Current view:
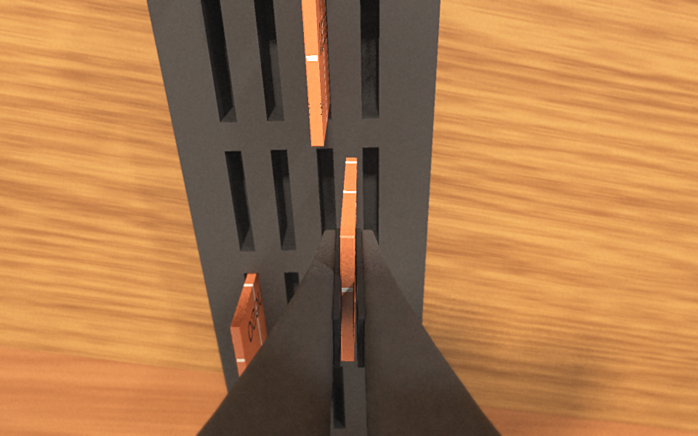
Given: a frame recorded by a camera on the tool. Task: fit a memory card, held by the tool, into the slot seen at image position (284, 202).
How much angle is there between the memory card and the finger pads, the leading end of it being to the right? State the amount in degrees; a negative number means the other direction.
1

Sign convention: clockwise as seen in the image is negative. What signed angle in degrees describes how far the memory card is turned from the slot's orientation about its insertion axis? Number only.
-2

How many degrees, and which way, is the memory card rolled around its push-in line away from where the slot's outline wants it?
2° clockwise.

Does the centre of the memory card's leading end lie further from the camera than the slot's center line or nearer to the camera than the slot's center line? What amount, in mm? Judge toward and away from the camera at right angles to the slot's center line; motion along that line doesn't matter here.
3.9 mm nearer

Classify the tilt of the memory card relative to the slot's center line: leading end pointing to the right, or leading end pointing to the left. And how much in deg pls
1° right
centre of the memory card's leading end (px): [351, 210]
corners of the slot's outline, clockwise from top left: [270, 149], [287, 149], [296, 250], [281, 250]
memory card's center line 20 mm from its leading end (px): [349, 261]
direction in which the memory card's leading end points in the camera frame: [0.02, -0.47, 0.88]
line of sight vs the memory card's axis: 27°
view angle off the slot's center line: 27°
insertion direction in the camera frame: [0.00, -0.47, 0.88]

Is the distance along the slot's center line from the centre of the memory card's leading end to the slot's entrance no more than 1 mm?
no
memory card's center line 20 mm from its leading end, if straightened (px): [351, 261]
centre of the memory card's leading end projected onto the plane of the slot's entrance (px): [351, 196]
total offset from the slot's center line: 15.4 mm
